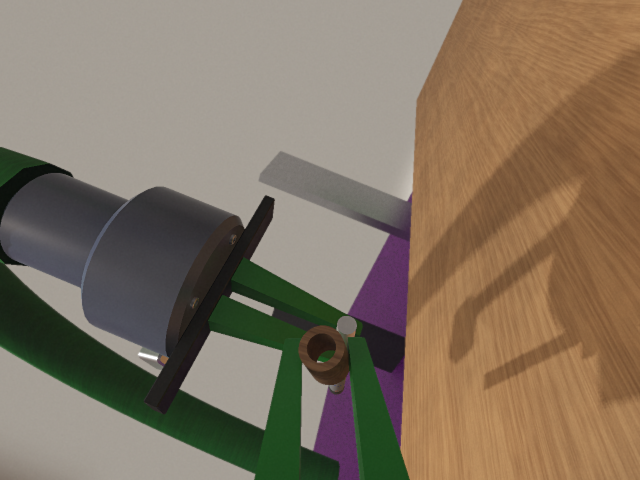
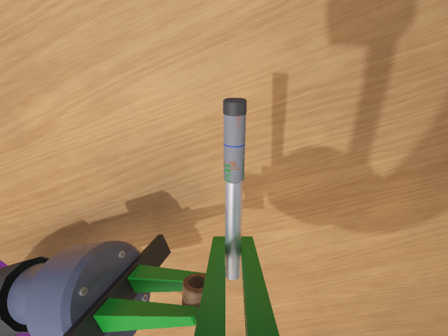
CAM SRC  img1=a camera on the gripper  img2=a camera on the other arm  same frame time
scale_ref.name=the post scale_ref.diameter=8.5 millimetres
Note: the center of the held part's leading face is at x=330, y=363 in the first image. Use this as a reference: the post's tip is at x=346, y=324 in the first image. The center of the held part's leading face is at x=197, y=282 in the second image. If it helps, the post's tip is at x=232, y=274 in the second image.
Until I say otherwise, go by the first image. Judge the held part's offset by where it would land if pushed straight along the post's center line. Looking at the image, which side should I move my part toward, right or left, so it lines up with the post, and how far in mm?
Right, 4.6 mm
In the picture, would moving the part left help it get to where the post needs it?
No
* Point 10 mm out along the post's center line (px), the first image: x=348, y=314
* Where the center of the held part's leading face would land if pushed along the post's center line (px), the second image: x=197, y=276
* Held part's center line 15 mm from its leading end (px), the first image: x=323, y=351
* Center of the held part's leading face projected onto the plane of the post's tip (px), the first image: x=329, y=367
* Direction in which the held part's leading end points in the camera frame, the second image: [0.08, -0.97, -0.23]
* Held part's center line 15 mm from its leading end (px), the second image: x=196, y=304
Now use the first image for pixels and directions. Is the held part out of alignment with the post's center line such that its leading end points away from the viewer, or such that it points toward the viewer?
Away
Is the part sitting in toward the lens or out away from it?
in
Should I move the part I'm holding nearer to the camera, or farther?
I should move it farther.
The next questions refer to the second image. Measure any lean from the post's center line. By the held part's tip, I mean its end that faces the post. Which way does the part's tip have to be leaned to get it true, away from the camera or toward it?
Toward
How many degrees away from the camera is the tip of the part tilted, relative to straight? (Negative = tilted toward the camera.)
10°
